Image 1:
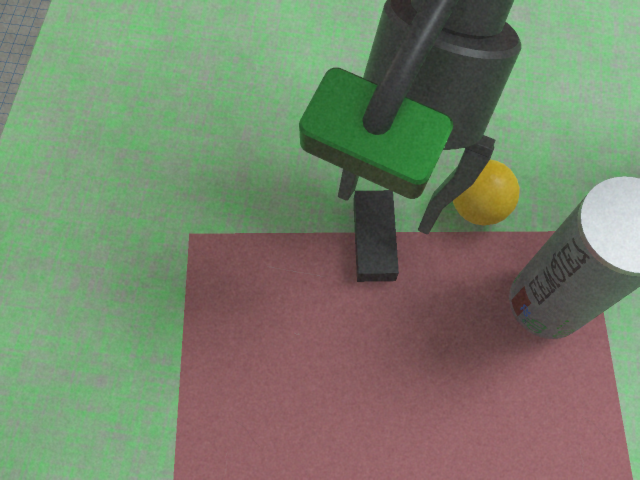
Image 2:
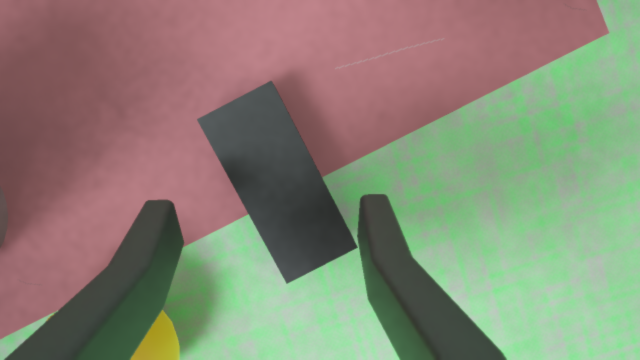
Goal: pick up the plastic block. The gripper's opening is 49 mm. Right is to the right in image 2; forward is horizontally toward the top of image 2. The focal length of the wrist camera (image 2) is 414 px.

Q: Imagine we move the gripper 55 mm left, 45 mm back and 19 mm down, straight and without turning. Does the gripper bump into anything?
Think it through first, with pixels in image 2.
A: Path of the gripper's tip: [269, 221] to [109, 344]
Height above the table: 40 mm to 21 mm
After 31 mm, a finger hits the ball at [79, 329].
Answer: Yes
